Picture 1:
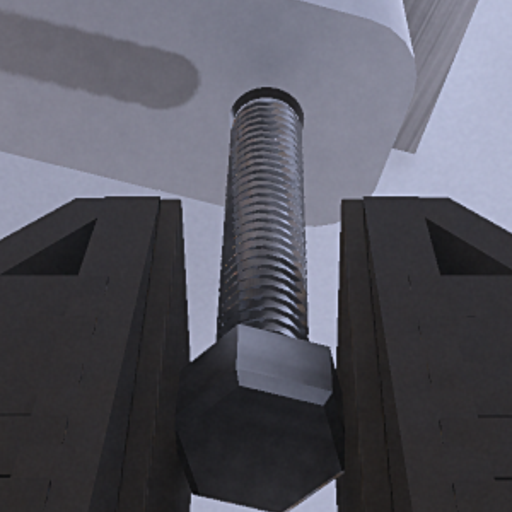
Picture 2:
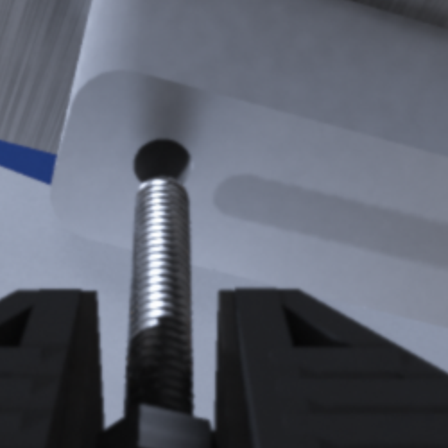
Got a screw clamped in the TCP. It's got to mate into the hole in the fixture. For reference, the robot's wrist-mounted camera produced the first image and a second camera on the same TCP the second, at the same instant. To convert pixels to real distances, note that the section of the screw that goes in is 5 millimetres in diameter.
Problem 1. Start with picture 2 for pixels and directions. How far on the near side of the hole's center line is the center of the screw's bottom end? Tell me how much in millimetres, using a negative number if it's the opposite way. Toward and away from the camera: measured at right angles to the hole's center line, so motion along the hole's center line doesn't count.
-1

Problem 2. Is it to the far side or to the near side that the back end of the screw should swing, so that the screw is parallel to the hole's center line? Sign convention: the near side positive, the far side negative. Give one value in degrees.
4

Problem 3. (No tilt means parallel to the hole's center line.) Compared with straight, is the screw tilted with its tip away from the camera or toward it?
It's tilted with its tip toward the camera.

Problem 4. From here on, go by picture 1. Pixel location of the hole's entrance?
(266, 120)

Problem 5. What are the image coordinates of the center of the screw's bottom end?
(266, 128)

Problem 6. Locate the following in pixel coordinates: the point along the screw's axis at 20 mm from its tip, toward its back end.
(263, 283)

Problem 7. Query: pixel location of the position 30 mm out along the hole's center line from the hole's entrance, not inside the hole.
(261, 396)

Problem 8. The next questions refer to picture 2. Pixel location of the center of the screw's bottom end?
(162, 198)

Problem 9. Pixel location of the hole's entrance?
(162, 165)

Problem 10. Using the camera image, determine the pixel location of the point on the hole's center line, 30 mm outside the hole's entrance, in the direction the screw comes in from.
(159, 374)

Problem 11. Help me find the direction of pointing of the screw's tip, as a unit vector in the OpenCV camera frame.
[0.03, -0.62, 0.78]

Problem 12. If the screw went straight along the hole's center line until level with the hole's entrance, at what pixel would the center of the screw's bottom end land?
(162, 179)

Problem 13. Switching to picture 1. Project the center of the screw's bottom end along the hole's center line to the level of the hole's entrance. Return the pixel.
(266, 103)

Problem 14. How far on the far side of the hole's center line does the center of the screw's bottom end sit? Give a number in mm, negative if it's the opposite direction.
-1
